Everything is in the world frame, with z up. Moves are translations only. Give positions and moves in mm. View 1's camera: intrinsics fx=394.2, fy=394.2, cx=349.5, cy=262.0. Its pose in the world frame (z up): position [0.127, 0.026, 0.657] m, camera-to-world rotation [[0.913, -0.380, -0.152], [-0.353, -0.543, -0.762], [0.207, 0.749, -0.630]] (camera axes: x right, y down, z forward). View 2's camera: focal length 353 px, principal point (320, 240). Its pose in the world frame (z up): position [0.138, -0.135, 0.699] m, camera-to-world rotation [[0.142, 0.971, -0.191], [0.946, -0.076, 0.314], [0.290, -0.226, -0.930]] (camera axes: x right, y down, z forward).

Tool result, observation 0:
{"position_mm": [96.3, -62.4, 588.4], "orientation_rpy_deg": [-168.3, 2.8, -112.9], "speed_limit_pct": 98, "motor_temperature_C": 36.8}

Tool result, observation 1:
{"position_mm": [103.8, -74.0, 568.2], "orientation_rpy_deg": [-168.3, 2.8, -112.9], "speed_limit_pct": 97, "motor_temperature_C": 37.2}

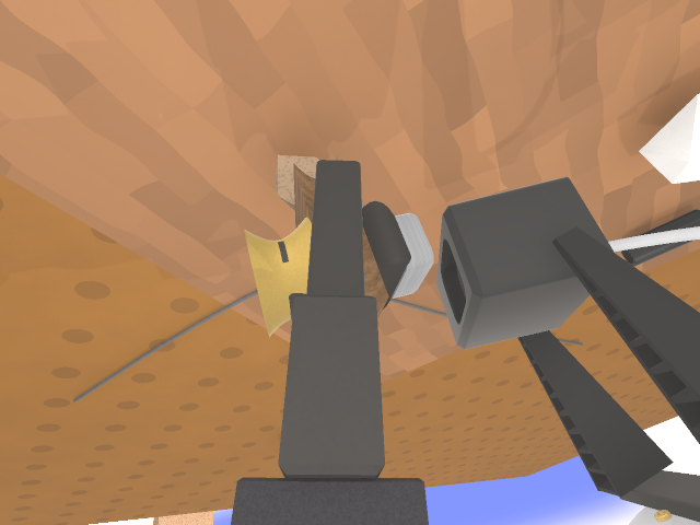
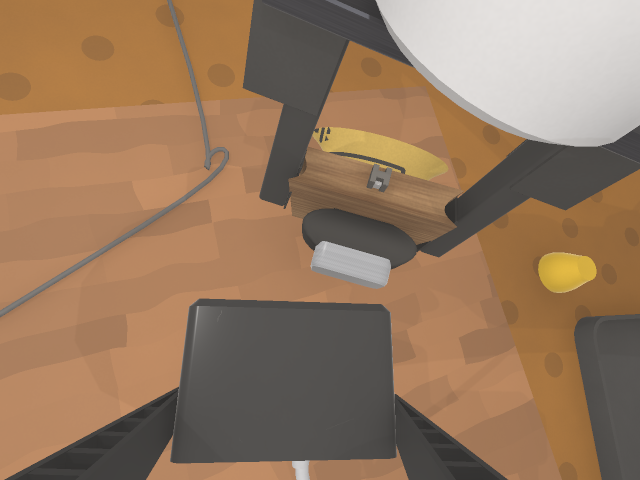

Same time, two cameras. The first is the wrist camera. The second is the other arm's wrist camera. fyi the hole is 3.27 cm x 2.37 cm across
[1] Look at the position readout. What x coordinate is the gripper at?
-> 103.8 mm
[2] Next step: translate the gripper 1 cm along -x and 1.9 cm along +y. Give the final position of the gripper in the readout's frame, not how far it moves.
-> [93.8, -55.0, 568.2]
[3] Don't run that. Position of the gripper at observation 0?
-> [96.3, -62.4, 588.4]
